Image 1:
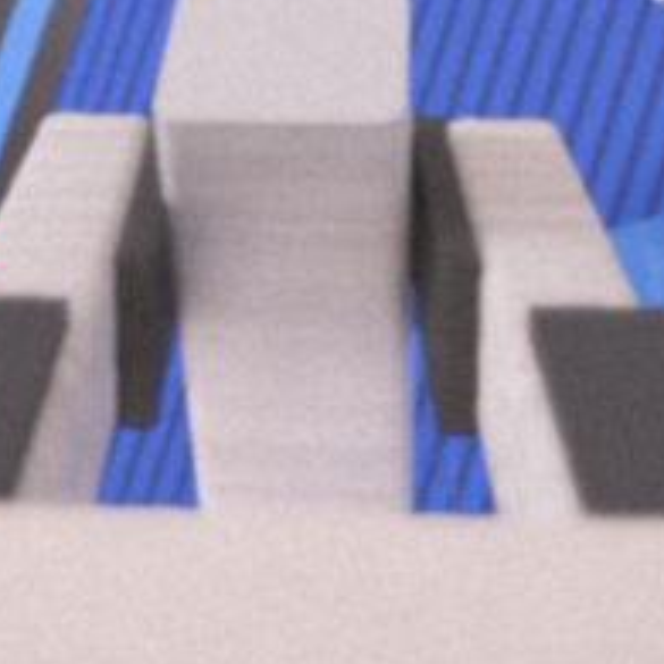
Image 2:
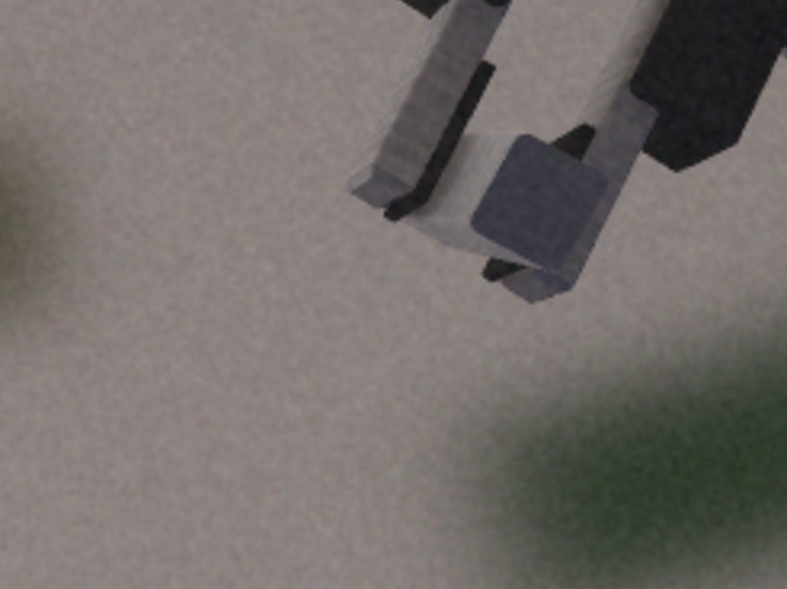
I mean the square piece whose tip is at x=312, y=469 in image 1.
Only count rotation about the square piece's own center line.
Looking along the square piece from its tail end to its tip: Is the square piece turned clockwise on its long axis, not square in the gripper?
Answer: yes
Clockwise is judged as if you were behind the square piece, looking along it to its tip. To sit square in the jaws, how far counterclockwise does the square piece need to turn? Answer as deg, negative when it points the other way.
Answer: 3.9
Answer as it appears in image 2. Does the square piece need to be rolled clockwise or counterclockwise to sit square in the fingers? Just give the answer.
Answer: clockwise
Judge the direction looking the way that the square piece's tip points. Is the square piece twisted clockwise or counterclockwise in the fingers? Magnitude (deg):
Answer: clockwise, 3.9 degrees
